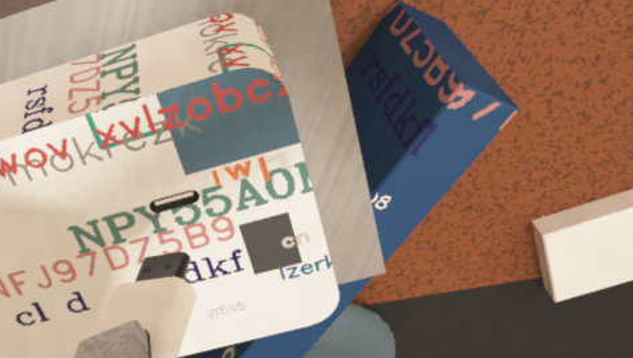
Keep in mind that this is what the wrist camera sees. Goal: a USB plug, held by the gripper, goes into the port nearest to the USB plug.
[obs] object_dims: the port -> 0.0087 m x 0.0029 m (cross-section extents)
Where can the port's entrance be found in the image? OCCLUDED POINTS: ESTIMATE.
(174, 201)
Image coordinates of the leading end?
(167, 258)
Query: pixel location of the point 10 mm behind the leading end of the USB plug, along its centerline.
(149, 307)
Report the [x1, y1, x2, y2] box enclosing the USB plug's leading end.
[143, 250, 191, 266]
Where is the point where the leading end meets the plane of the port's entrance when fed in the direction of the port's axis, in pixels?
(161, 210)
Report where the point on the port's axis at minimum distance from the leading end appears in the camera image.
(180, 249)
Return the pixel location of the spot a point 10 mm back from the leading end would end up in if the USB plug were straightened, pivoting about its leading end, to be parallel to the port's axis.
(172, 304)
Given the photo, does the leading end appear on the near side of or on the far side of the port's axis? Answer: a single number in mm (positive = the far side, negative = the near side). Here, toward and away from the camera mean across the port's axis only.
1.7
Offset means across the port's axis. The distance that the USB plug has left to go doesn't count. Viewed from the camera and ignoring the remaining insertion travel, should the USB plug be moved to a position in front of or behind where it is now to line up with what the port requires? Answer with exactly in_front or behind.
in_front
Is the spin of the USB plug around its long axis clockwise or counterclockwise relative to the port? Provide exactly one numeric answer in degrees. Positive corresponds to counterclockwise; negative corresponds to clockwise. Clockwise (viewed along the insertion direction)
10
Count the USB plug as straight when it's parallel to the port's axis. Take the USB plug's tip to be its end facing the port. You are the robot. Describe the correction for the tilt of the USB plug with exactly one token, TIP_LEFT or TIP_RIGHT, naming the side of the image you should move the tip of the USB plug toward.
TIP_LEFT
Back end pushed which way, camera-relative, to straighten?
Toward the camera.
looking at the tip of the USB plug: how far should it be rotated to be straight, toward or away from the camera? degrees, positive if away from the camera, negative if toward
+4°
